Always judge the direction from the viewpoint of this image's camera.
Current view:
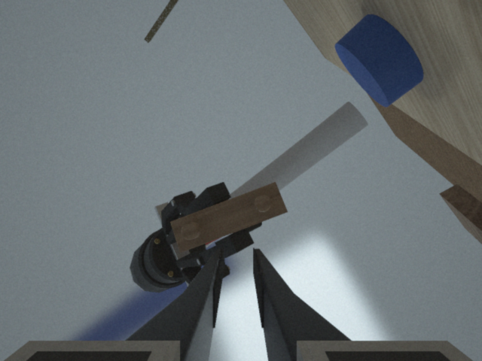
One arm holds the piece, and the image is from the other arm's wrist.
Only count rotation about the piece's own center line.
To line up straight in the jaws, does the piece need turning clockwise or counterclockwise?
Counterclockwise
